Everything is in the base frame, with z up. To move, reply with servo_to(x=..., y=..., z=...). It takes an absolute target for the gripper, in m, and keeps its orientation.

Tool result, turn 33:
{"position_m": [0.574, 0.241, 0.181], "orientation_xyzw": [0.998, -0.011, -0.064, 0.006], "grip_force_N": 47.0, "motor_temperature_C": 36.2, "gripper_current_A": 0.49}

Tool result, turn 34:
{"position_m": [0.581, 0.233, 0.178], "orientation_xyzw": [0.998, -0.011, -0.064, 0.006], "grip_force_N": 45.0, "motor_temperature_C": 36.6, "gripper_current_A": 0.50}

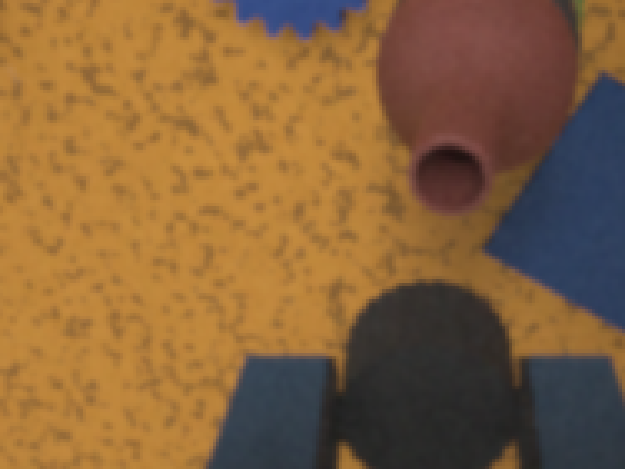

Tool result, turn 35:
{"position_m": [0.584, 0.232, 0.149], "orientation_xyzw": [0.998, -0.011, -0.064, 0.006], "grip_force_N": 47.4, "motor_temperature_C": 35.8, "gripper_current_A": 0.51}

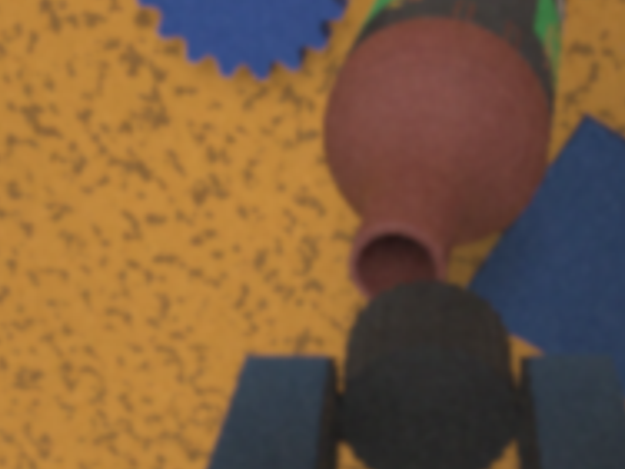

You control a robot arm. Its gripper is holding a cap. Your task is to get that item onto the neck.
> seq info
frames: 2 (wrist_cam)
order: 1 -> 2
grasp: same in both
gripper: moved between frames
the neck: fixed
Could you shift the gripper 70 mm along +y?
servo_to(x=0.584, y=0.302, z=0.149)
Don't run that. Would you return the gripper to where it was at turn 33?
servo_to(x=0.574, y=0.241, z=0.181)
